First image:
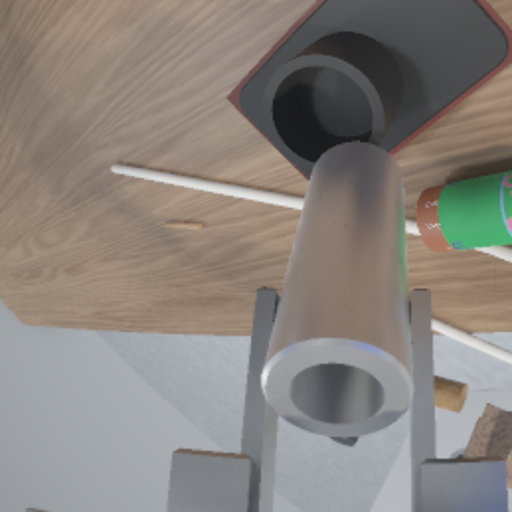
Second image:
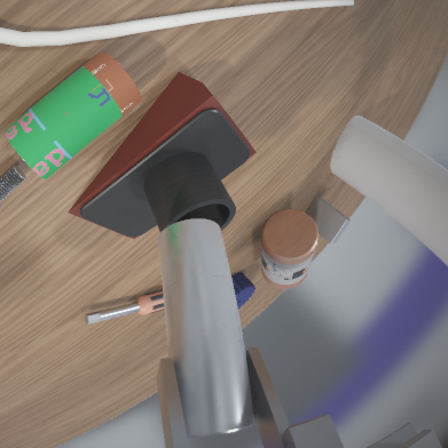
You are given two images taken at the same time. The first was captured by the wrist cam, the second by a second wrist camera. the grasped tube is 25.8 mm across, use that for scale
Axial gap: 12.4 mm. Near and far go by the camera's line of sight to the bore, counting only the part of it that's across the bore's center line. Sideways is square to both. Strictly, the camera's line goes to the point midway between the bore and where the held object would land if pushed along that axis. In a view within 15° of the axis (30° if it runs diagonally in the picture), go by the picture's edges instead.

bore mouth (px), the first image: [321, 117]
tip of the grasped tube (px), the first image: [356, 184]
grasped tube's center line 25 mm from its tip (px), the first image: [351, 233]
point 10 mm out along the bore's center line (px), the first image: [309, 130]
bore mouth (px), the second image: [200, 224]
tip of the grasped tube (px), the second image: [189, 236]
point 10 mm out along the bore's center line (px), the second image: [208, 242]
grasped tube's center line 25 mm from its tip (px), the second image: [198, 294]
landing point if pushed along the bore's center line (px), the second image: [179, 212]
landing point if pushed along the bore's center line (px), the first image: [367, 164]
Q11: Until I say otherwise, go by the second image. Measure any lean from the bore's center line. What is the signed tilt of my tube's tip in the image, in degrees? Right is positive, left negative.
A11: 11°
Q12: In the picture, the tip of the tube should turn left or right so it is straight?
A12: left
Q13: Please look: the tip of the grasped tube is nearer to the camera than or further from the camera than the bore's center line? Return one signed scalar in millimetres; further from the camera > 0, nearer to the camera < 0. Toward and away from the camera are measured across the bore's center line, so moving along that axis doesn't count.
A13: -18.7
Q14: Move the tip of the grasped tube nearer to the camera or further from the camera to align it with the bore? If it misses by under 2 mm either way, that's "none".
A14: further
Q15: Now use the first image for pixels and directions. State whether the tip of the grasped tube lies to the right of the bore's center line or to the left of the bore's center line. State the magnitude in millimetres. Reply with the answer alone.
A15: 13.7 mm right
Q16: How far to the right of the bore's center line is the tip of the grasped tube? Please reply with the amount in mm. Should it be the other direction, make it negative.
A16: 13.7
